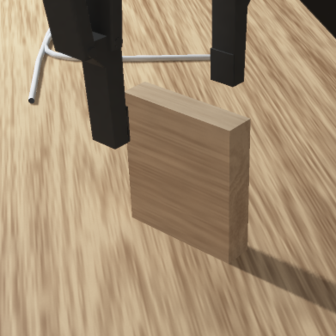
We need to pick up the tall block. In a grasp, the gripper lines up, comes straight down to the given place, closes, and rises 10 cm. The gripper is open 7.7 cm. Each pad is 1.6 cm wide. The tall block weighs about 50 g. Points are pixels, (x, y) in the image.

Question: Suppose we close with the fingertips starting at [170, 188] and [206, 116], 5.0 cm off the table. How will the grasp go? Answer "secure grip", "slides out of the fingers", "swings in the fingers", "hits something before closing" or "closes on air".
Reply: secure grip
